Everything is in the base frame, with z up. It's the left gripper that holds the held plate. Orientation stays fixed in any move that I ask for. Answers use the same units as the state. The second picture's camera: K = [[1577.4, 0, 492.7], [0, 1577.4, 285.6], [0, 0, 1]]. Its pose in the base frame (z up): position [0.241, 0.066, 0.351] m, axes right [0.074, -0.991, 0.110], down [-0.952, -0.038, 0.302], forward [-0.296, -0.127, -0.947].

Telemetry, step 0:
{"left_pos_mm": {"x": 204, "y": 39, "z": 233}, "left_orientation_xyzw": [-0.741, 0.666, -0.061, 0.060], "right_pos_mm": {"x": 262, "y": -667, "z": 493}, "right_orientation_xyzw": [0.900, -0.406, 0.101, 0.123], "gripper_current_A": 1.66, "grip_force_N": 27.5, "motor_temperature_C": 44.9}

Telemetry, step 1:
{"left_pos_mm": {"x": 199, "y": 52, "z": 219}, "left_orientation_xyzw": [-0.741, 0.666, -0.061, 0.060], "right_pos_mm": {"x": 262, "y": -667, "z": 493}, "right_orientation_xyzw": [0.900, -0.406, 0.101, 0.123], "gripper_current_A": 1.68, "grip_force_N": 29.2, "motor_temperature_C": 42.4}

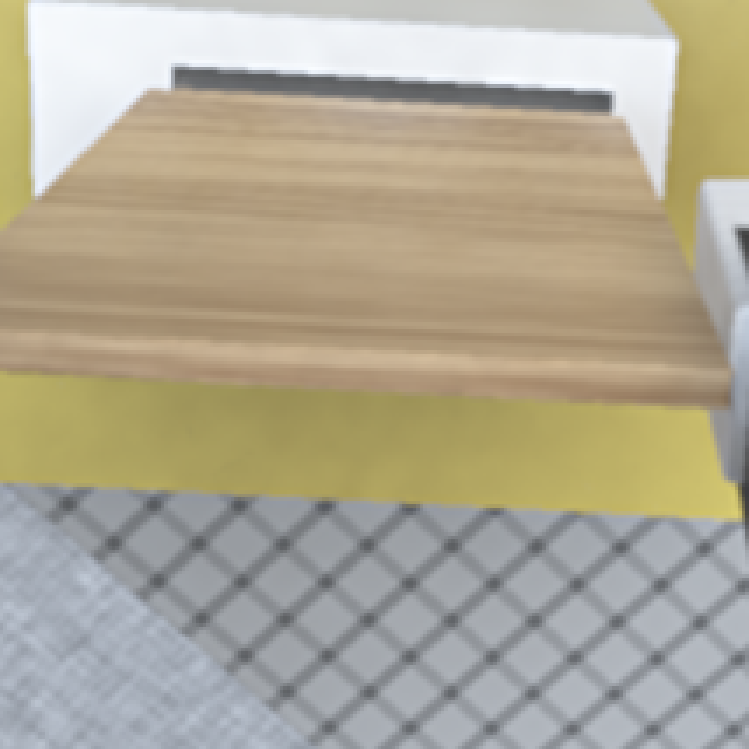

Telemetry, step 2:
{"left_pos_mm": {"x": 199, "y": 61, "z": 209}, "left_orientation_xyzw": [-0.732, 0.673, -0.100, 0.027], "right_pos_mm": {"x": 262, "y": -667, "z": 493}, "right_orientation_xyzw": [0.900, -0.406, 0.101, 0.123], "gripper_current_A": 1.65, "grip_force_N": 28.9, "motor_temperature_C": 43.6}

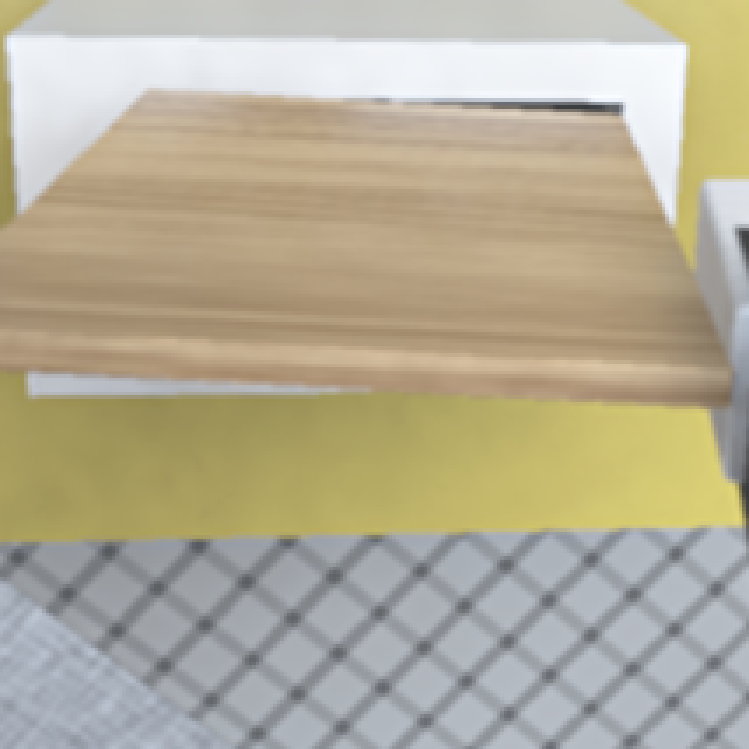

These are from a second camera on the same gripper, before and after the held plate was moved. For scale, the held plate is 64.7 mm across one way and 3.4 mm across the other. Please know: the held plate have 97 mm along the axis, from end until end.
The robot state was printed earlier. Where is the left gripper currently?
{"x": 199, "y": 61, "z": 209}
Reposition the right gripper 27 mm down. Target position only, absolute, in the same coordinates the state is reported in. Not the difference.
{"x": 262, "y": -667, "z": 466}
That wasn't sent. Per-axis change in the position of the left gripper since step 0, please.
{"x": -5, "y": 22, "z": -24}
